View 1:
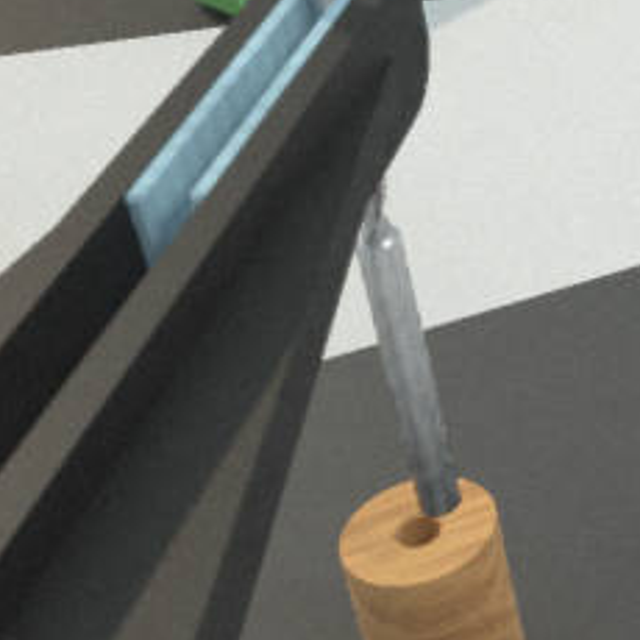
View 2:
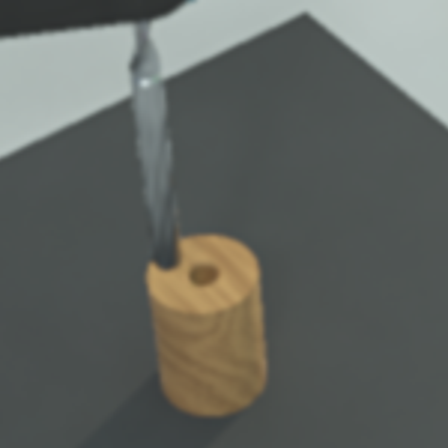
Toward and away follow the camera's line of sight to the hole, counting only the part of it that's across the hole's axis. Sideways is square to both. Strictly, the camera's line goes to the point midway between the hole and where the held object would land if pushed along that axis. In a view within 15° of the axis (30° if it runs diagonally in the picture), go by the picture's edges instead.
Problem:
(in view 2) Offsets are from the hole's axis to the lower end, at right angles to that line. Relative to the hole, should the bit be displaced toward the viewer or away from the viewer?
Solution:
Away from the viewer
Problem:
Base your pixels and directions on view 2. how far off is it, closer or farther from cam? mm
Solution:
closer, 4.2 mm
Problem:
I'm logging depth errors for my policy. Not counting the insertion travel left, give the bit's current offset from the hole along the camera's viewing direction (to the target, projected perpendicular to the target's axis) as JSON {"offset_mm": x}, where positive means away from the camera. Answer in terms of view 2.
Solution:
{"offset_mm": -4.2}
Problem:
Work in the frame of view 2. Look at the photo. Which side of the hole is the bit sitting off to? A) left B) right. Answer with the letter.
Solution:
A
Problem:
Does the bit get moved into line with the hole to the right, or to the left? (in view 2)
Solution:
right
